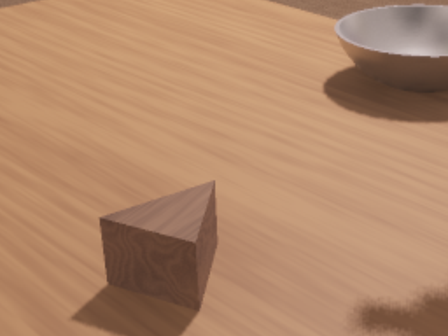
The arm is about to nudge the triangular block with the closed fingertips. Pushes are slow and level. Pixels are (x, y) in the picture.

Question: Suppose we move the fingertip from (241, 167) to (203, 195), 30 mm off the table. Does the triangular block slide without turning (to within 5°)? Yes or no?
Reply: Yes
